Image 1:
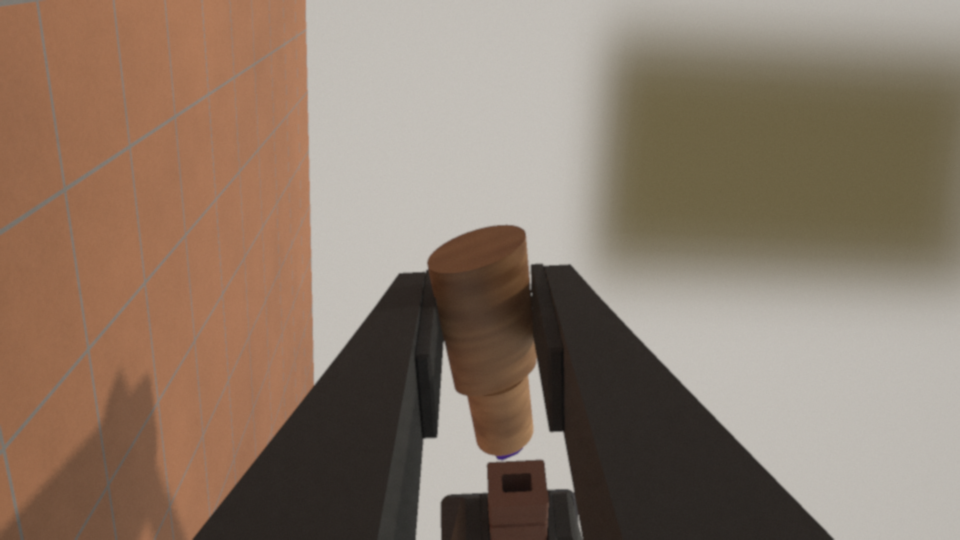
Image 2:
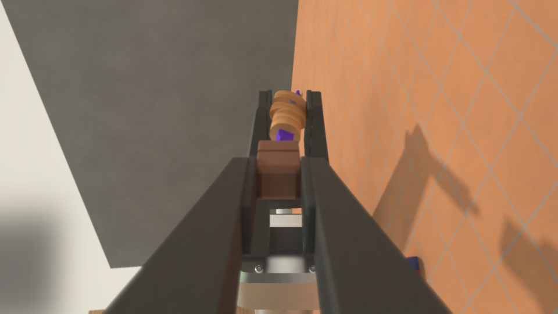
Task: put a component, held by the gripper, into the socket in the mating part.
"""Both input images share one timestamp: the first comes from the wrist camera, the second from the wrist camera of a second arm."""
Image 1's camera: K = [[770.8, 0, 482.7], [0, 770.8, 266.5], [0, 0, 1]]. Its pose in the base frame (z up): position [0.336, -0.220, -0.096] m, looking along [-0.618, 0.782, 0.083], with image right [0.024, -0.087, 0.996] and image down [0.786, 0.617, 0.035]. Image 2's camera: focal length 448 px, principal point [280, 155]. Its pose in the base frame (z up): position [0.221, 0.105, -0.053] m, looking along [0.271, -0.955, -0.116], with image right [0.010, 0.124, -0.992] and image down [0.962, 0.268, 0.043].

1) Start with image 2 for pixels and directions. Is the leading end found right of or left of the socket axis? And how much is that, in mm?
right, 2.0 mm
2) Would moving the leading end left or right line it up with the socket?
left
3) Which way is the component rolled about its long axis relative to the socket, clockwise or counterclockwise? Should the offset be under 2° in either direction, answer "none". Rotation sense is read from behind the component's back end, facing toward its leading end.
counterclockwise
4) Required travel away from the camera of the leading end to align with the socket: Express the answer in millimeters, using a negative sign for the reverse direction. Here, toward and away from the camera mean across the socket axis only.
-0.1
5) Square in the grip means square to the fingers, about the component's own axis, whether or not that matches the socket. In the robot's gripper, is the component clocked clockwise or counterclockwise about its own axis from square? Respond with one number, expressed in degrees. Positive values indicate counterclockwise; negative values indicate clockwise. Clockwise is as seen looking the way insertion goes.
21
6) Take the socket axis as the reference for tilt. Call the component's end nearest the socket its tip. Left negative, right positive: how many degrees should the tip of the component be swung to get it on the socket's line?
4°
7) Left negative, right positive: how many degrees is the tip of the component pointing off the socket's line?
-4°
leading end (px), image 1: [507, 452]
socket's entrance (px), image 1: [517, 482]
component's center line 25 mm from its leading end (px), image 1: [498, 388]
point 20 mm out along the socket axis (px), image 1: [516, 437]
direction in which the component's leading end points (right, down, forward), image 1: [0.10, 0.69, 0.72]
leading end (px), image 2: [283, 142]
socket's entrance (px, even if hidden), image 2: [278, 155]
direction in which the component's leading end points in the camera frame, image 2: [-0.06, 0.37, -0.93]
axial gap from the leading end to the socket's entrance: 13.7 mm
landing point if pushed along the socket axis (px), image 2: [284, 155]
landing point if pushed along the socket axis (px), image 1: [508, 483]
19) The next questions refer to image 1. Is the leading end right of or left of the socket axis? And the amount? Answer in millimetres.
left, 2.0 mm
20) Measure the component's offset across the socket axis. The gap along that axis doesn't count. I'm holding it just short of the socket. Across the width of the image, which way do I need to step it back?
To the right.
